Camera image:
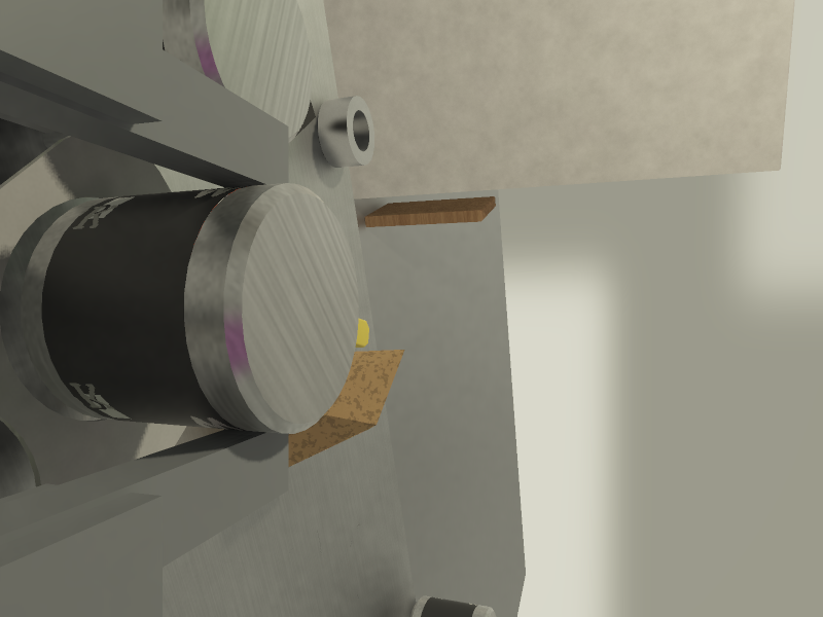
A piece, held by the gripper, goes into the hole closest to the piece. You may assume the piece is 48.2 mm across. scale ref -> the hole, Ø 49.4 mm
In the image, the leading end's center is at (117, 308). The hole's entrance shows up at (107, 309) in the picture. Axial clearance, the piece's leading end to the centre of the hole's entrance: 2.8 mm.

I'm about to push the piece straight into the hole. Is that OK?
Yes. It's lined up and straight, so slide it straight in.
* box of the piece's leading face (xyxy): [24, 208, 186, 409]
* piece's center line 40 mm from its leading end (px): (272, 308)
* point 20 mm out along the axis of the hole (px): (180, 309)
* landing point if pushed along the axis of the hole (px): (108, 308)
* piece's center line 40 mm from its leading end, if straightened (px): (273, 308)
